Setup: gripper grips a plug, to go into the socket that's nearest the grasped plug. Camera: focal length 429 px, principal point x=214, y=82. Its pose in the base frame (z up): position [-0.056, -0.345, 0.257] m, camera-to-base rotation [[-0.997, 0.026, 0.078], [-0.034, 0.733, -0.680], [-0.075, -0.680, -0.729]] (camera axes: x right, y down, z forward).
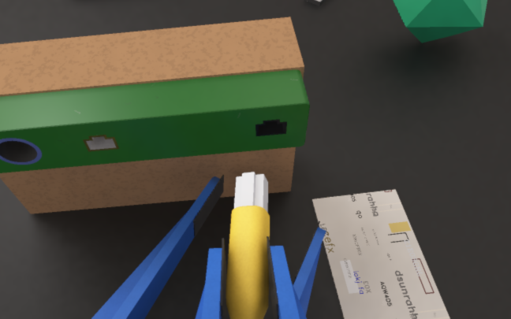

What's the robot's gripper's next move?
Tilt the plug's tail end 8.8° to the right, pivoting on its tip. Roll it 16.7° clockwise, as seen from its tail end. Move the plug 11.4 mm to the right and 3.9 mm further from the camera. Then push it straight in.
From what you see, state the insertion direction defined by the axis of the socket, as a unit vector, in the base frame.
[0.09, -1.00, 0.00]
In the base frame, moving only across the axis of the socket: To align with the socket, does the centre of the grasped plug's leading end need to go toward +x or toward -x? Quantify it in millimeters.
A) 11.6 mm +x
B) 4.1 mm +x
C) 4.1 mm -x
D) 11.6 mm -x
D
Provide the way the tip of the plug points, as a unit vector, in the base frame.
[-0.07, -1.00, -0.01]
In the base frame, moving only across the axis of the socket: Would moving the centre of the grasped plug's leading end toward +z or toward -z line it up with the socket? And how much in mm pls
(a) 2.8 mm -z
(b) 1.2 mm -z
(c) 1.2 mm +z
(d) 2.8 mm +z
a
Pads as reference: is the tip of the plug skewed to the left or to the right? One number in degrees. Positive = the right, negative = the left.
6.2
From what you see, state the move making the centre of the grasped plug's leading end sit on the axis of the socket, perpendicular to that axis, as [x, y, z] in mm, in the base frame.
[-11.6, -1.0, -2.8]
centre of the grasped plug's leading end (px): x=252, y=179
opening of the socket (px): x=271, y=129
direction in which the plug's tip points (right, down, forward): [0.10, -0.73, 0.68]
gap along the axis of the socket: 26.5 mm
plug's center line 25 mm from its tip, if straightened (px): x=260, y=238
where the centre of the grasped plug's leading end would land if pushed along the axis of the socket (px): x=245, y=127
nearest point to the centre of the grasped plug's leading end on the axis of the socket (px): x=280, y=180
